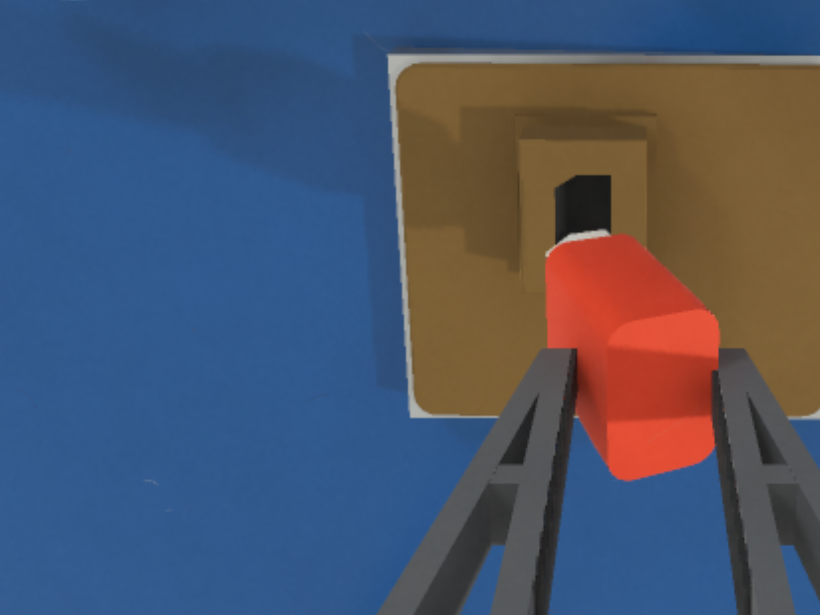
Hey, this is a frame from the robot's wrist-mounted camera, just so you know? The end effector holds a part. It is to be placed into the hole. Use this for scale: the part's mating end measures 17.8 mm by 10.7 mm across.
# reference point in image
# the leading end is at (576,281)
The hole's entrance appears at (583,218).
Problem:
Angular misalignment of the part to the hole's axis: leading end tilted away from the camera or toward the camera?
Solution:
away
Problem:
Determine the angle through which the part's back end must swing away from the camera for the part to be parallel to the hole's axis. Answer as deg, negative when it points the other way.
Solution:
5
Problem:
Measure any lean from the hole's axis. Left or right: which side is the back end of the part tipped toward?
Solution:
Right
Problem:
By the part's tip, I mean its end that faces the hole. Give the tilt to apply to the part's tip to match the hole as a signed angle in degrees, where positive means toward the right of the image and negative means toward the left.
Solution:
+21°
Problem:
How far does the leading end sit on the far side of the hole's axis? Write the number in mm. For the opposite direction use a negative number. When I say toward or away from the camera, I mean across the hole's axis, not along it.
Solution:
4.7
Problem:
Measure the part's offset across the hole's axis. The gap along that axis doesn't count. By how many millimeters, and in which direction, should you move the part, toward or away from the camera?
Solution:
4.7 mm toward the camera
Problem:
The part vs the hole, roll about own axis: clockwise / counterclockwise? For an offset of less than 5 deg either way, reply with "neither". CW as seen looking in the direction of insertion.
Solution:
neither
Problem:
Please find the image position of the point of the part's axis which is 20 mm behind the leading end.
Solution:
(614,330)
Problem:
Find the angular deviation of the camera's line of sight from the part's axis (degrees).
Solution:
29
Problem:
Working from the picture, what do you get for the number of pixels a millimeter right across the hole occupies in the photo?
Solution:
5.1
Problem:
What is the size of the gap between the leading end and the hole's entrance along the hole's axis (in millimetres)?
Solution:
17.9
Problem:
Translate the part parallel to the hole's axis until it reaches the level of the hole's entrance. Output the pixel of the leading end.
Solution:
(583,241)
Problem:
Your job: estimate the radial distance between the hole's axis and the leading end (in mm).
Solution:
4.7
